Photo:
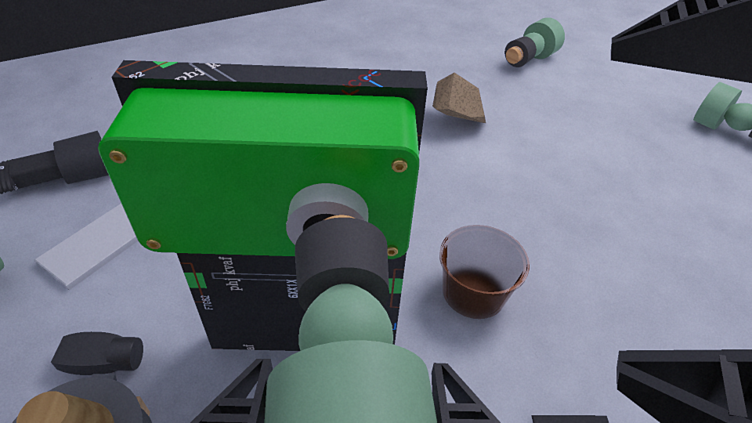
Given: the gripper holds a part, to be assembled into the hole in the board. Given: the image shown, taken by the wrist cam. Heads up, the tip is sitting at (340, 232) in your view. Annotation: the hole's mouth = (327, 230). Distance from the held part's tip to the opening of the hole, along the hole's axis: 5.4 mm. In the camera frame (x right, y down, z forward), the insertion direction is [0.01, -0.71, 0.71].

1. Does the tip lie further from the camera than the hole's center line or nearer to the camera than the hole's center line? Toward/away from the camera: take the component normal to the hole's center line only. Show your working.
Tip at (340, 232), hole at (327, 230)
Gap along the axis ≈ 5.4 mm
Pushed straight in, it lands at (341, 217)
Its miss has a component of 14.3 px nearer to the camera
Scale that way ≈ 2.46 px/mm
Offset = 14.3 / 2.46 = 5.8 mm
So: Nearer
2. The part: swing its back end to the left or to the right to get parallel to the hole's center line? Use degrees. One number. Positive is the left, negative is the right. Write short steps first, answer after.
Tip at (340, 232)
30 mm back along its center line: (345, 329)
If it were straight, that would be at (333, 330)
The difference has a component of 12.3 px to the right
At about 4.44 px/mm, that's 12.3 / 4.44 = 2.8 mm
Its back end leans asin(2.8 / 30) = 5° that way, so its tip points to the left
So: +5
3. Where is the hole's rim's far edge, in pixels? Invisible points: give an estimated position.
(326, 246)
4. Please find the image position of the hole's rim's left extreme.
(302, 228)
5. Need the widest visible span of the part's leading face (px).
48
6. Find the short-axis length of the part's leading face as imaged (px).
33
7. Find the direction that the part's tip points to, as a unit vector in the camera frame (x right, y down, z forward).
[-0.09, -0.70, 0.71]
